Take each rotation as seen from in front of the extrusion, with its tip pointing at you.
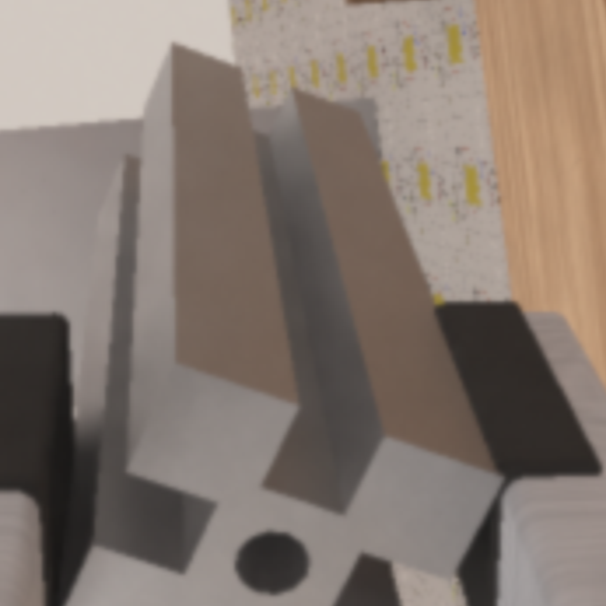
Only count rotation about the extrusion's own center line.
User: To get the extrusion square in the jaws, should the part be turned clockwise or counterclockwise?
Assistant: clockwise
